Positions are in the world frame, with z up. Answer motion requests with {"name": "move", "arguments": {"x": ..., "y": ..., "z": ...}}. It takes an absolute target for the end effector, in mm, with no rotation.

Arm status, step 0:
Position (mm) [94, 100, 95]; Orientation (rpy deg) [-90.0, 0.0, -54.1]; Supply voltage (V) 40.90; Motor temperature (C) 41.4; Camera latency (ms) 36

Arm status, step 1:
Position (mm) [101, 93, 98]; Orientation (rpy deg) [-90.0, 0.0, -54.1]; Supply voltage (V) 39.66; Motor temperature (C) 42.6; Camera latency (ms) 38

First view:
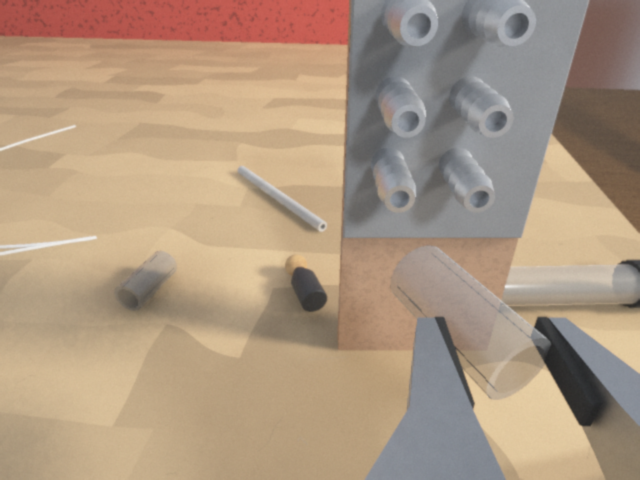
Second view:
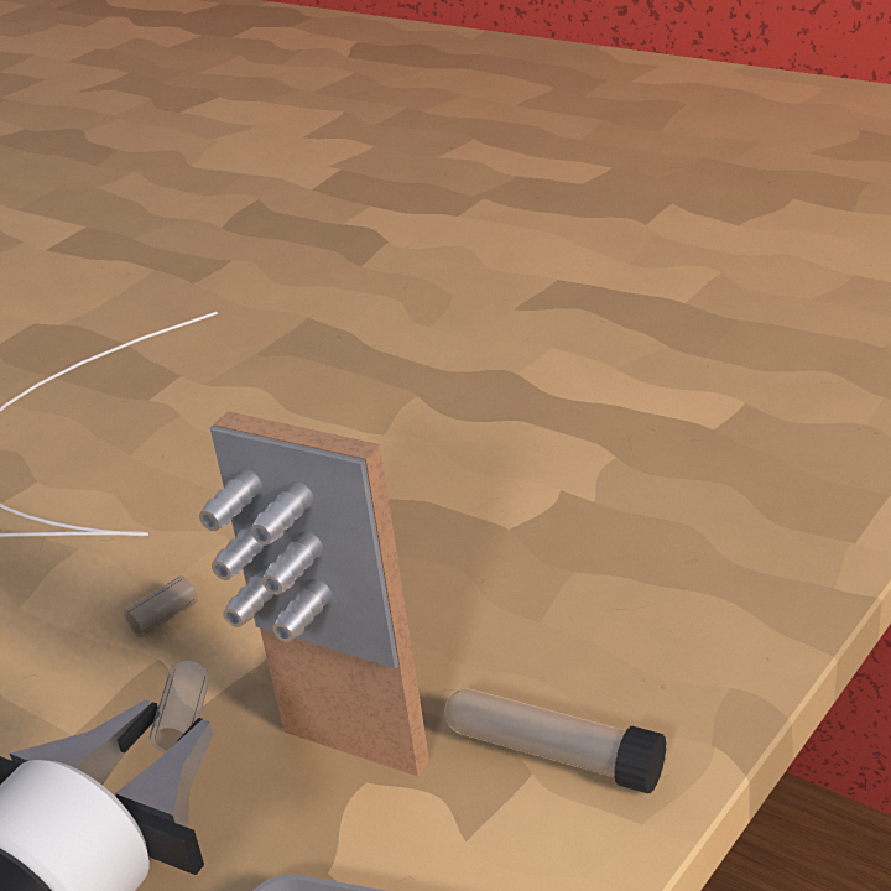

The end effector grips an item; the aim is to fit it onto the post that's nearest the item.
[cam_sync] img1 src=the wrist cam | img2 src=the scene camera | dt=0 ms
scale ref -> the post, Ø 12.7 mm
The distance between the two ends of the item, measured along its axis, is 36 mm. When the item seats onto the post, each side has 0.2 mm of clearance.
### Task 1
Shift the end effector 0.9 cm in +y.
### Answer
{"name": "move", "arguments": {"x": 101, "y": 102, "z": 98}}
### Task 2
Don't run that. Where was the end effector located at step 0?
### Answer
[94, 100, 95]
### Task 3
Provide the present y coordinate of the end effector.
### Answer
93
